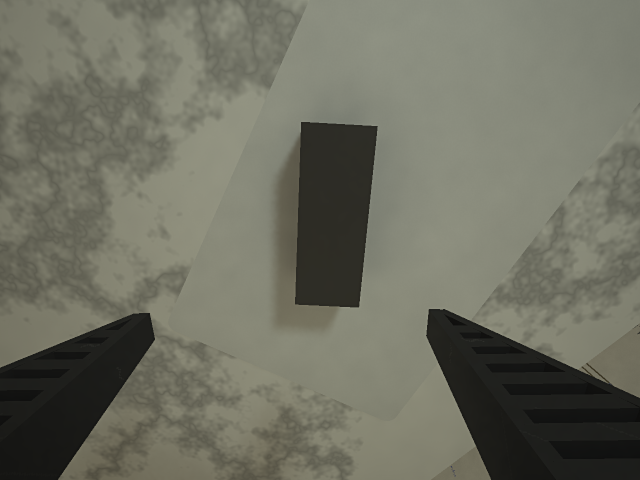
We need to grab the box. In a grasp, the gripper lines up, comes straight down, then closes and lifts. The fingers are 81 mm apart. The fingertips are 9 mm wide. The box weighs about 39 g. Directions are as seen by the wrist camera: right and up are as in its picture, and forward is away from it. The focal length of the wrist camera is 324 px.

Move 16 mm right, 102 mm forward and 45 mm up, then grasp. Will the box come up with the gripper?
Yes
